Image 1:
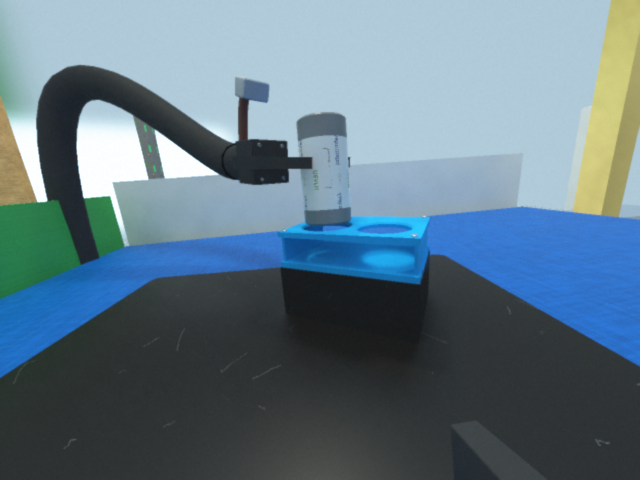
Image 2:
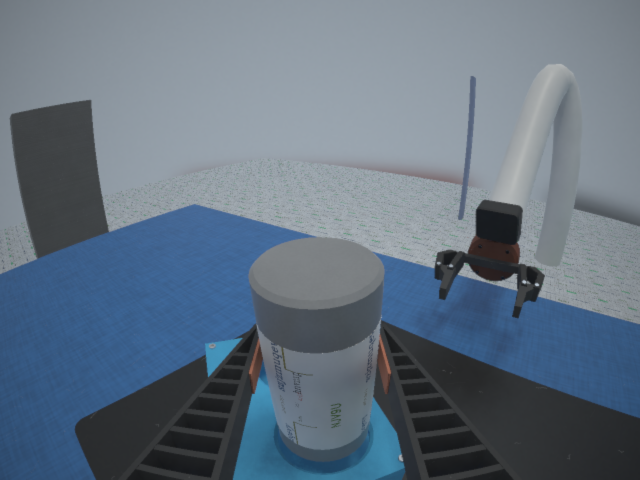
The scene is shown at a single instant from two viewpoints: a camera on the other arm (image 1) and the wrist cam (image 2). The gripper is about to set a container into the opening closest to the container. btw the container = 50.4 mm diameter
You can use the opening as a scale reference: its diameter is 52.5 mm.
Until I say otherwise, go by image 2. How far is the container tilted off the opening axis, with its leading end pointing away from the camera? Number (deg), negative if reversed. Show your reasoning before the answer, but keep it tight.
Leading end at (323, 425)
50 mm back along its center line: (320, 367)
If it were straight, that would be at (324, 363)
The difference has a component of 3.4 px nearer to the camera
At about 1.47 px/mm, that's 3.4 / 1.47 = 2.3 mm
Its rear end leans asin(2.3 / 50) = 3° that way, so its leading end points further from the camera
=> 3
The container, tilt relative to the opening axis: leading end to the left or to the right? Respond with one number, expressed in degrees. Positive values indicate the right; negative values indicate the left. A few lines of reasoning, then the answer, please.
Leading end at (323, 425)
50 mm back along its center line: (320, 367)
If it were straight, that would be at (324, 363)
The difference has a component of 3.9 px to the left
At about 2.16 px/mm, that's 3.9 / 2.16 = 1.8 mm
Its rear end leans asin(1.8 / 50) = 2° that way, so its leading end points to the right
=> 2
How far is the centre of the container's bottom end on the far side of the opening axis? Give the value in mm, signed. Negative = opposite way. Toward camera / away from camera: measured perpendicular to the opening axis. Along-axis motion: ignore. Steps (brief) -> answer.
Image 2: leading end at (323, 425), opening at (323, 432)
Image 1: leading end at (328, 222), opening at (326, 225)
Let g be the gap along the axis, d the offset away from image 2's camera, and s the offset to the right in image 2
s ≈ 0.0 mm
In image 2 it looks 4.4 mm out along the axis: 0.56 g + 0.83 d = 4.4
In image 1 it looks 3.2 mm out along the axis: 0.98 g - 0.14 d - 0.13 s = 3.2
Solving: g = 3.7 mm, d = 2.8 mm
=> 2.8
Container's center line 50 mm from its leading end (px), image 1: (324, 175)
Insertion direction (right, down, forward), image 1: [0.07, 0.97, 0.25]
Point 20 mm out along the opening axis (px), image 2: (324, 412)
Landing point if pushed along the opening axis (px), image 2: (323, 428)
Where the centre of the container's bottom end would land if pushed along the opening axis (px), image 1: (328, 225)
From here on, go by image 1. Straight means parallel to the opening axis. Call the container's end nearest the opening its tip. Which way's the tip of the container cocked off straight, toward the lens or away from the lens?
Toward
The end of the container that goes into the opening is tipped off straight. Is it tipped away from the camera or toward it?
toward
